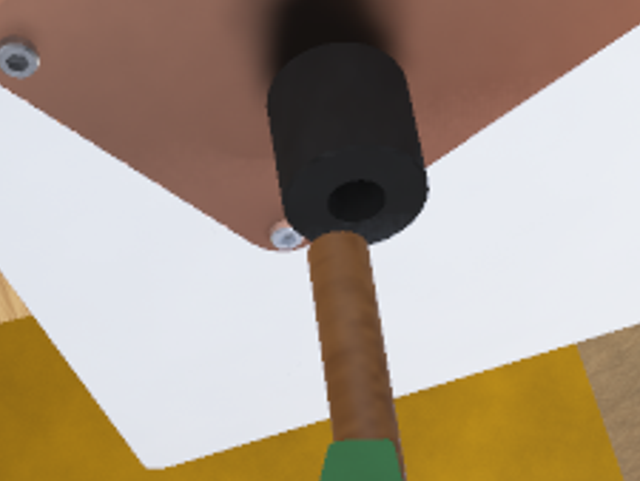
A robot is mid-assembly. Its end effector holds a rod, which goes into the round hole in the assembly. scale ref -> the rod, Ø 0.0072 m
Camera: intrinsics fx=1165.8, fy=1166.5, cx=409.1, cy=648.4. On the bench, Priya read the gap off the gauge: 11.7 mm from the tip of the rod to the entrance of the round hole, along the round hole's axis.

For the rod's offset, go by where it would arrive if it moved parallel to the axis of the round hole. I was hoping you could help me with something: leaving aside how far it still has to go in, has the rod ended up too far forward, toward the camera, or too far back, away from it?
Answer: forward

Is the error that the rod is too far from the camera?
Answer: No

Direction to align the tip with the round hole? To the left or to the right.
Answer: right

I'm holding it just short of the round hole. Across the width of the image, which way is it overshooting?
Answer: To the left.

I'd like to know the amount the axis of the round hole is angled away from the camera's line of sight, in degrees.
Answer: 50

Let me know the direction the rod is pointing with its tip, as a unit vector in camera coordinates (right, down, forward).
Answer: [-0.15, -0.93, 0.32]

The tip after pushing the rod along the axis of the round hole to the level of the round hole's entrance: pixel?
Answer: (323, 170)

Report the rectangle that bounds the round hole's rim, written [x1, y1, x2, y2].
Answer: [326, 179, 386, 222]

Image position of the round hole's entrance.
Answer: (356, 201)

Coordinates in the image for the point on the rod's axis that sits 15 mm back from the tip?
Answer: (355, 364)

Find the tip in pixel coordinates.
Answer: (337, 252)

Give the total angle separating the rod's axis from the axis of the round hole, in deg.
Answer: 1
